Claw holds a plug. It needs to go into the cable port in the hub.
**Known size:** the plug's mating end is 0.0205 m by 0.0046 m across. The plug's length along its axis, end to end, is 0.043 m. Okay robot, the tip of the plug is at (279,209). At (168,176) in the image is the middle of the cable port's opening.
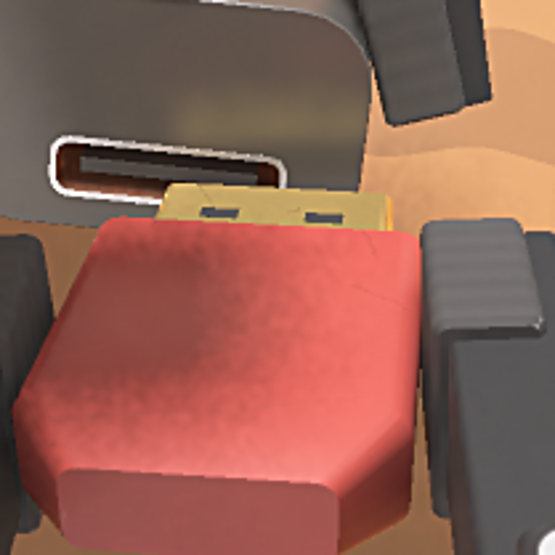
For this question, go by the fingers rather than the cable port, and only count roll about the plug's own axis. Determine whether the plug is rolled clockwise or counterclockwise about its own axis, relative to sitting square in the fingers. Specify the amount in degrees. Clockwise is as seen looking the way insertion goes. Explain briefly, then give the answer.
Across its tip, its midline runs from (167,203) to (393,215)
Square in the fingers, that would run from (167,209) to (393,210)
So it's rolled about 3° clockwise
=> 3° clockwise
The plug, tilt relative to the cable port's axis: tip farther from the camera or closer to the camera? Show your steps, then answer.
Tip at (279,209)
30 mm back along its center line: (229,399)
If it were straight, that would be at (268,385)
The difference has a component of 21.4 px farther from the camera
At about 11.77 px/mm, that's 21.4 / 11.77 = 1.8 mm
Its tail end leans asin(1.8 / 30) = 3° that way, so its tip points closer to the camera
=> closer
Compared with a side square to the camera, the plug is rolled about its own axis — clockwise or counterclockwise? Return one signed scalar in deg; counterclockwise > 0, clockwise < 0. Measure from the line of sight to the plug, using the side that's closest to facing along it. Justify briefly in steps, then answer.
Across its tip, its midline runs from (167,203) to (393,215)
Square to the camera, that would run from (169,179) to (389,239)
So it's rolled about 14° counterclockwise
=> 14
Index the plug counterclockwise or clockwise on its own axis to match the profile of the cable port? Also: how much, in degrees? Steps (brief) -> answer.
Across its tip, its midline runs from (167,203) to (393,215)
Matched to the cable port, that would run from (167,193) to (392,225)
So it's rolled about 6° counterclockwise
=> 6° clockwise
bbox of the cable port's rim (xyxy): [56, 142, 279, 208]
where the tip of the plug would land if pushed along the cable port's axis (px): (281,184)
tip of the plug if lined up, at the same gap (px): (162,201)
